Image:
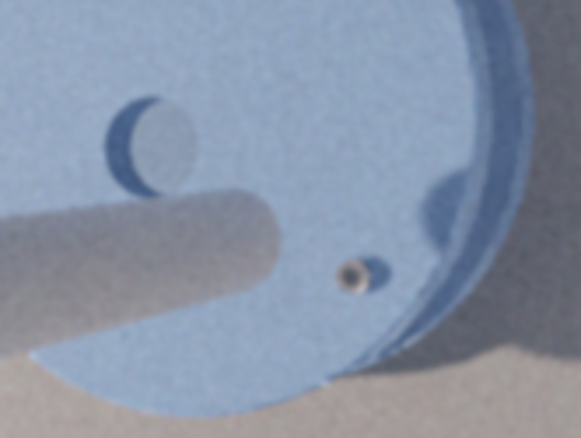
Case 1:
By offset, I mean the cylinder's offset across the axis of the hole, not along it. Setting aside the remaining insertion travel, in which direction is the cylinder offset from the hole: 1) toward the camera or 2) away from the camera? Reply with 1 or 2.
1

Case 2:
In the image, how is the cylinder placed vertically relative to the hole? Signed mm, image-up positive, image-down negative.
-11.8 mm

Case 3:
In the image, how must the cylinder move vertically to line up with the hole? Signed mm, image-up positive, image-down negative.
+11.8 mm
